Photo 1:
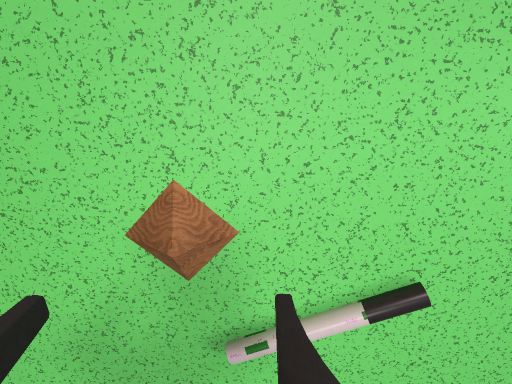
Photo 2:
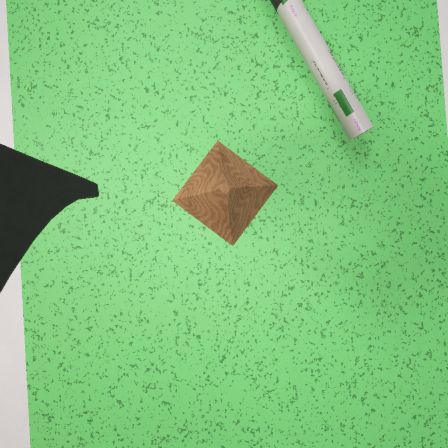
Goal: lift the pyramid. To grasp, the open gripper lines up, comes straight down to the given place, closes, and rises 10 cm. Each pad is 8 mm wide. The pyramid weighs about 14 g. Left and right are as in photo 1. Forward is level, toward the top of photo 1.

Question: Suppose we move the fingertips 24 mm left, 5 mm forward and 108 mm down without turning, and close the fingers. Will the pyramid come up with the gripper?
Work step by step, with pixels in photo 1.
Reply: Open fingertips: (116, 163) and (225, 161)
Their height above the table: 5 mm
Way in: clear.
Between the pads: nothing. They close 17 mm to the side of it.
Answer: No.
